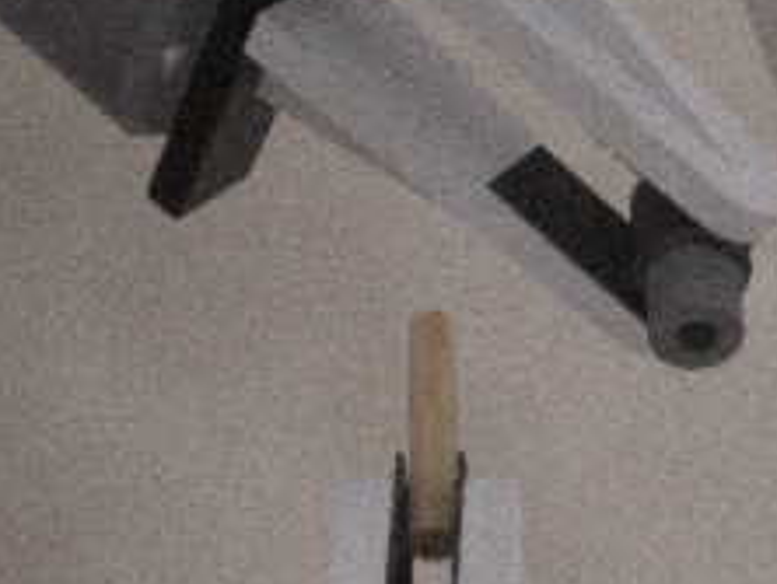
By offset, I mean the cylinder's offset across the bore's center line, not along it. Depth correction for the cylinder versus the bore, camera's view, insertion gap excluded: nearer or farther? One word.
farther
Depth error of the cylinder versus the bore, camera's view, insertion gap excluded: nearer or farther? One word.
nearer
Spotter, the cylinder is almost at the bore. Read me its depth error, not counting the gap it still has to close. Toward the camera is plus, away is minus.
+10.4 mm
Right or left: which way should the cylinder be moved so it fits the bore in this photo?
right
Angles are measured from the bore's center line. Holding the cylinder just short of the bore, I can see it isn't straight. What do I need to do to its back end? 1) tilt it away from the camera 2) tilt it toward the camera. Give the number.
1
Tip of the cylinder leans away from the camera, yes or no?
Yes
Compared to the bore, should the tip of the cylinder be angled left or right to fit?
Right.
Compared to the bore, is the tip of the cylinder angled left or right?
Left.
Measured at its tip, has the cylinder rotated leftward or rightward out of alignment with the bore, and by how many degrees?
Leftward, 3°
